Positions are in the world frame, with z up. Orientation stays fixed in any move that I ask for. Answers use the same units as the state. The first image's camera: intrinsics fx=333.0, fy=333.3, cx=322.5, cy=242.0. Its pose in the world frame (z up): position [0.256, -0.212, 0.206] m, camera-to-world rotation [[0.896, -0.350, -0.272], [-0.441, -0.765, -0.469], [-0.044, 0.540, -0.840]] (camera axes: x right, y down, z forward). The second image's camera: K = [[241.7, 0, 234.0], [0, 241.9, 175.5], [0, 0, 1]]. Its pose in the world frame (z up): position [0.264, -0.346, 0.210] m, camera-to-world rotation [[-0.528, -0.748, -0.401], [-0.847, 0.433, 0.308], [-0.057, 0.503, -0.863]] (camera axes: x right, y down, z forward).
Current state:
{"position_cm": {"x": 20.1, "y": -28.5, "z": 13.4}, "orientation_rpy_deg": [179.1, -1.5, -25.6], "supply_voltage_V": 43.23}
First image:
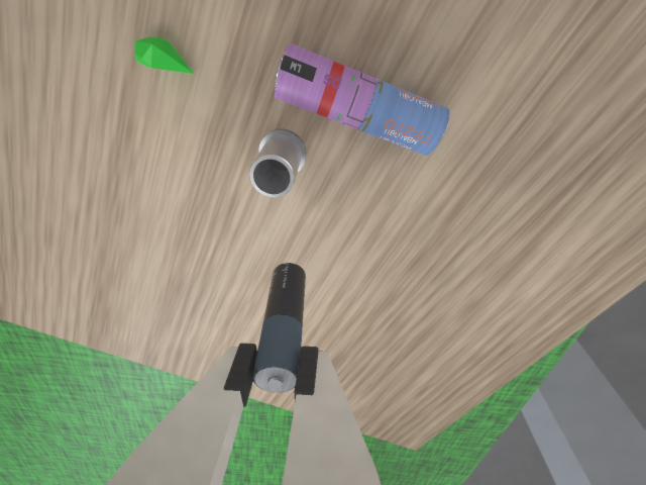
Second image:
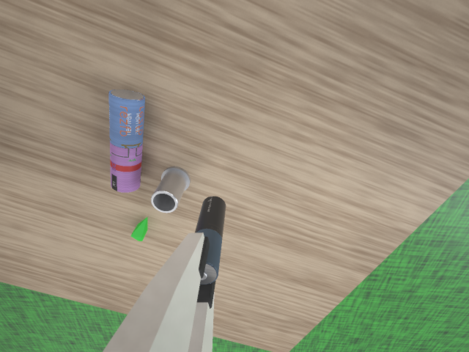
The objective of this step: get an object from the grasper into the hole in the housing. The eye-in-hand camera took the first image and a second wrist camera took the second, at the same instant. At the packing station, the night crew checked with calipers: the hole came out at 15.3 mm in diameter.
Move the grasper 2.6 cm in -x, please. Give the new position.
{"x": 17.5, "y": -28.5, "z": 13.4}

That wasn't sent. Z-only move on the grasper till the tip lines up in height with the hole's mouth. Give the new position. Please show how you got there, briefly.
Now at {"x": 20.1, "y": -28.5, "z": 13.4}
Move by {"x": 0.0, "y": 0.0, "z": -1.6}
x: 20.1 + 0.0 = 20.1
y: -28.5 + 0.0 = -28.5
z: 13.4 - 1.6 = 11.8
=> {"x": 20.1, "y": -28.5, "z": 11.8}
